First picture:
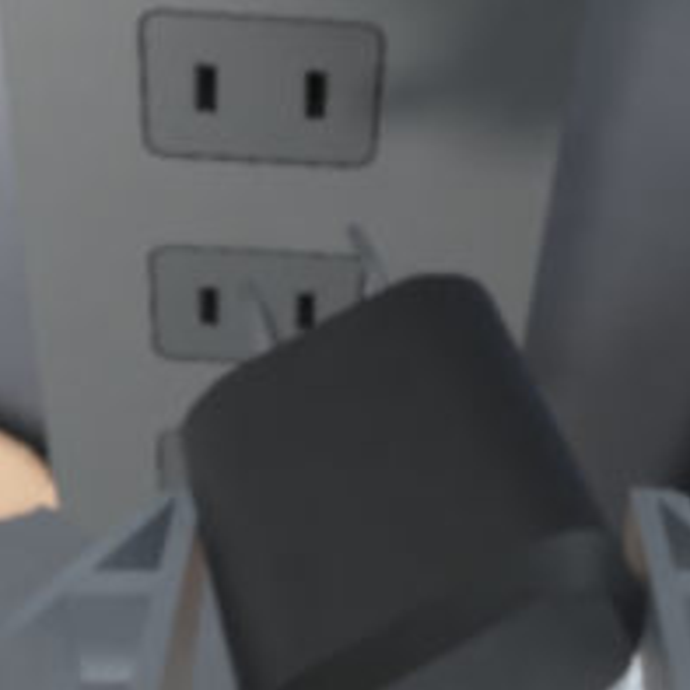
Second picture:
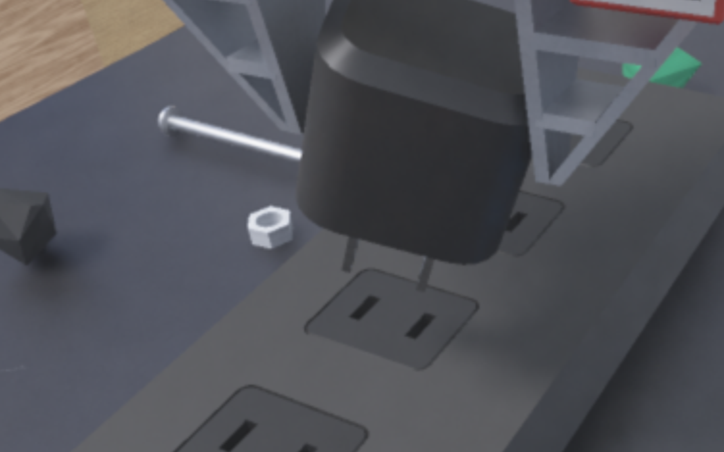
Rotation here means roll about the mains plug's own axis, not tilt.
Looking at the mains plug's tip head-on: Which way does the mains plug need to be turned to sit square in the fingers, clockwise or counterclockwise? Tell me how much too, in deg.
19° counterclockwise
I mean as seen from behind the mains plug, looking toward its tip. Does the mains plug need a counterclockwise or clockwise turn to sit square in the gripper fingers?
clockwise
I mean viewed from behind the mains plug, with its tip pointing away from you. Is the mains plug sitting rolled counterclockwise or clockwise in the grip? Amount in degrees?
19° counterclockwise
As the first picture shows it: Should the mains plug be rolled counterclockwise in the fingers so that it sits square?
no
